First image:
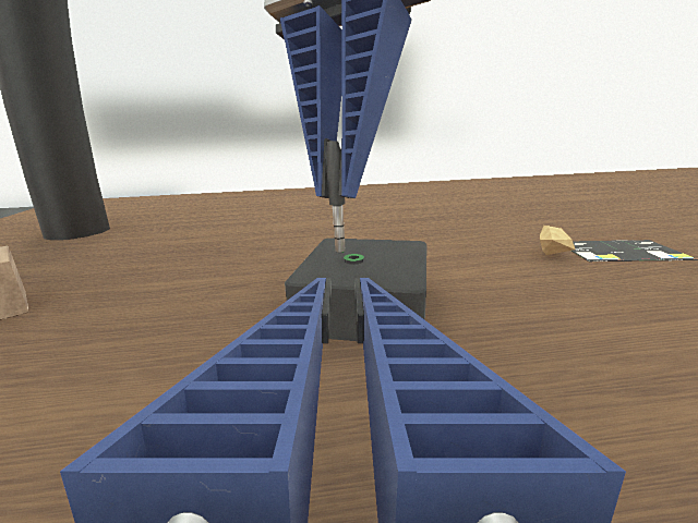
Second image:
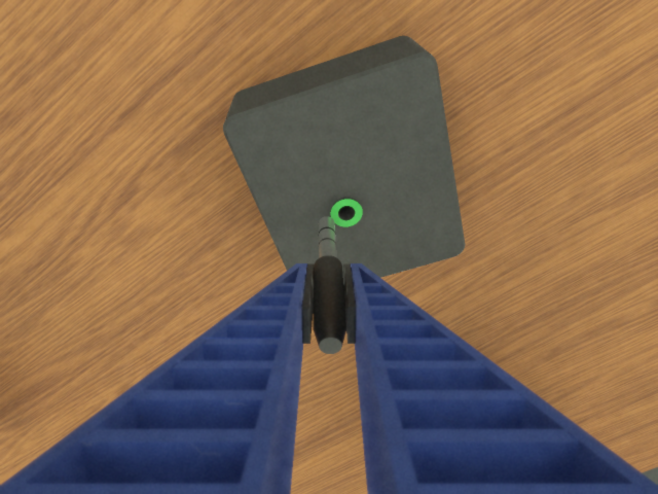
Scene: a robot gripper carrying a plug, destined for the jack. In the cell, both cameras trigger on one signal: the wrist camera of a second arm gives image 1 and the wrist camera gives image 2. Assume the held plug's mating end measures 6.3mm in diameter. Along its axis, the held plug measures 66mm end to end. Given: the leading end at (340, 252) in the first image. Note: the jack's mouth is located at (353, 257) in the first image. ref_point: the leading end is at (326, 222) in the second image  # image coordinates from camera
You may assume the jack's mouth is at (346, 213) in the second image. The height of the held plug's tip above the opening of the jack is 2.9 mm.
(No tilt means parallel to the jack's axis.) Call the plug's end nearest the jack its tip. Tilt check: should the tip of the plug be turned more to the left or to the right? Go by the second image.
left
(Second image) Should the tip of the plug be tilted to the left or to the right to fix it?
The tip should be tilted to the left.
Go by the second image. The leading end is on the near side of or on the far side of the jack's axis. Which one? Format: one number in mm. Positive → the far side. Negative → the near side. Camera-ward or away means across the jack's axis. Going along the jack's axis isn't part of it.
1
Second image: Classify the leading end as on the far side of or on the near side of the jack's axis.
Far side
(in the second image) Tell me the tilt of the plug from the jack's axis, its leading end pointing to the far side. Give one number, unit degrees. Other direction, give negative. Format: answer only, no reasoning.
2
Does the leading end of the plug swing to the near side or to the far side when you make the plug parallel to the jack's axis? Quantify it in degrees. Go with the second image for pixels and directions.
2° to the near side
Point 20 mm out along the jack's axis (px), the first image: (353, 226)
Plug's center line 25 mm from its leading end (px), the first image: (337, 212)
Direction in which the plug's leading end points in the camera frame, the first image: [0.07, 0.95, 0.31]
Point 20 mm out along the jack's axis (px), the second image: (352, 241)
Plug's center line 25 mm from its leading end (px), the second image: (327, 258)
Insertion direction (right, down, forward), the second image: [-0.07, -0.56, 0.82]
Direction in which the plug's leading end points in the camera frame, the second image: [-0.02, -0.55, 0.84]
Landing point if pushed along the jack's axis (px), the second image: (326, 218)
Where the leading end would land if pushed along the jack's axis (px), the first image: (340, 256)
